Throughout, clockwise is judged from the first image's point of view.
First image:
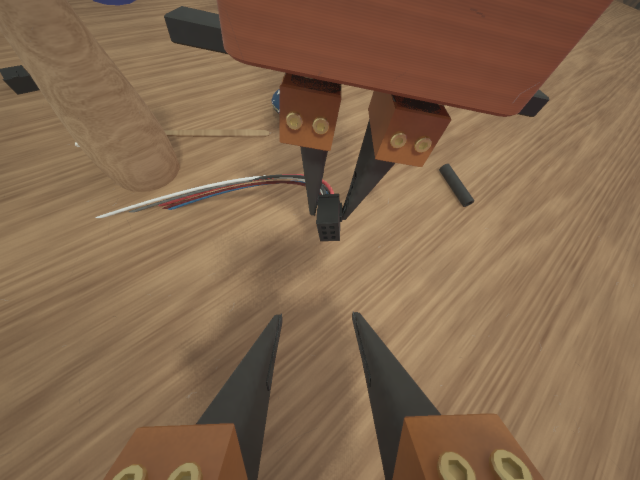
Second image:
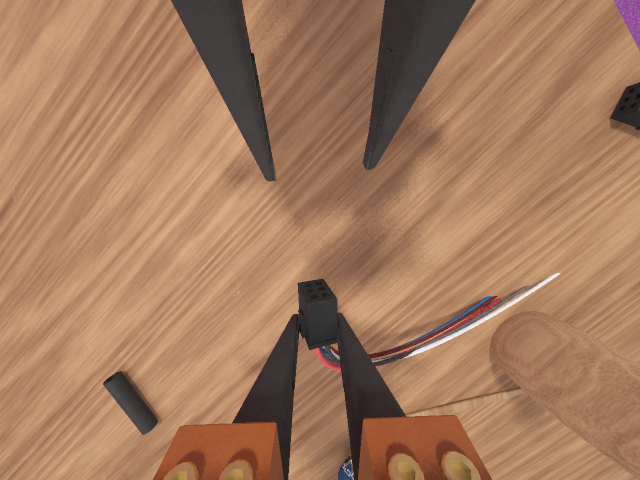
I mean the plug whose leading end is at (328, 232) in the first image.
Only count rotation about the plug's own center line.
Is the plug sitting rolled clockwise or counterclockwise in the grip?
Counterclockwise
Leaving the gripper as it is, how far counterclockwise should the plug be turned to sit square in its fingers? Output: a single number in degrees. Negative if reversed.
-16
